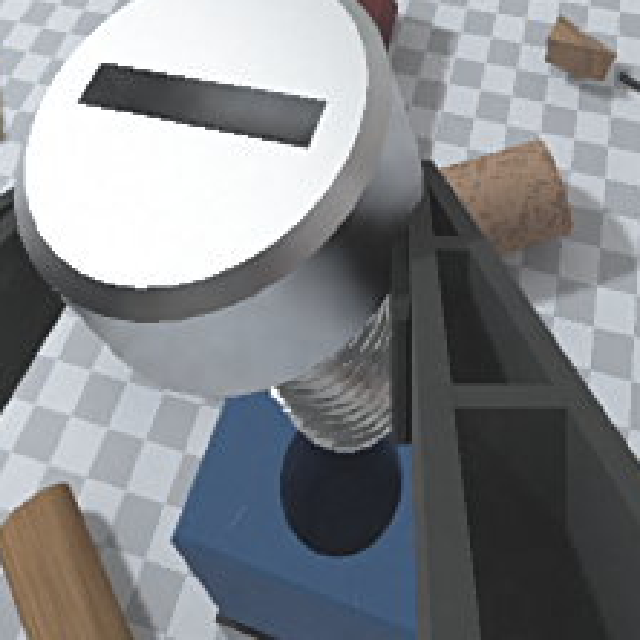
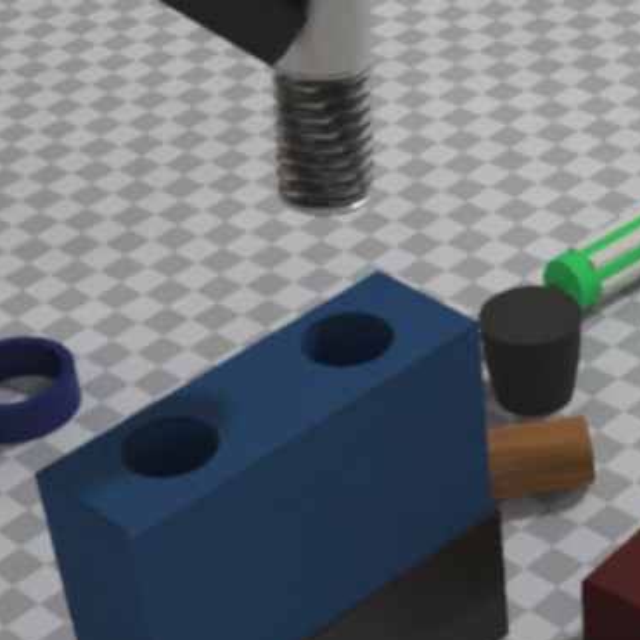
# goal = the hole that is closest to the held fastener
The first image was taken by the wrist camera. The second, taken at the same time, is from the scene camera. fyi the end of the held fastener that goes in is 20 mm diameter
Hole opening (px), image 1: [340, 477]
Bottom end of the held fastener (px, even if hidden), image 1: [351, 371]
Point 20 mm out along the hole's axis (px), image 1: [330, 436]
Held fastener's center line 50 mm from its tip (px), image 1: [250, 194]
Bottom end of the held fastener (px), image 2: [325, 197]
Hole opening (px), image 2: [346, 339]
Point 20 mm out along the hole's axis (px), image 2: [337, 260]
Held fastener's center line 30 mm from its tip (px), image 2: [321, 54]
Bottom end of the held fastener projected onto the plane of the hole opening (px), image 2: [345, 353]
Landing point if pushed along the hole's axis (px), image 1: [368, 460]
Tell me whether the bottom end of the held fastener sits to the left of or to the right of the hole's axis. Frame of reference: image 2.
Left
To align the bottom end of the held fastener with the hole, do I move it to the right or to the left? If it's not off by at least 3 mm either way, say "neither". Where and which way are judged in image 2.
neither
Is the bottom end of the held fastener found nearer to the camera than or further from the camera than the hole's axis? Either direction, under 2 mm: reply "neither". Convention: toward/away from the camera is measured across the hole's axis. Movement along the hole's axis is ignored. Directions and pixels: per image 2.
Nearer
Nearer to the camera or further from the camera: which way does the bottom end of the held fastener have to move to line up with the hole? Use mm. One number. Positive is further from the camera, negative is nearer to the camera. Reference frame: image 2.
5.1
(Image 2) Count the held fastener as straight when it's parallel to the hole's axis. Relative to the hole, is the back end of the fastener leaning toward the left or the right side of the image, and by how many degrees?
Toward the right side, 5 degrees
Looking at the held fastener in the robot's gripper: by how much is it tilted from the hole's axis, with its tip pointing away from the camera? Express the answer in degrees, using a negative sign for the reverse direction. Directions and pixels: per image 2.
-7
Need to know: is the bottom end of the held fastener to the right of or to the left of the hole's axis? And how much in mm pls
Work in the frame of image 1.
Right, 5.1 mm
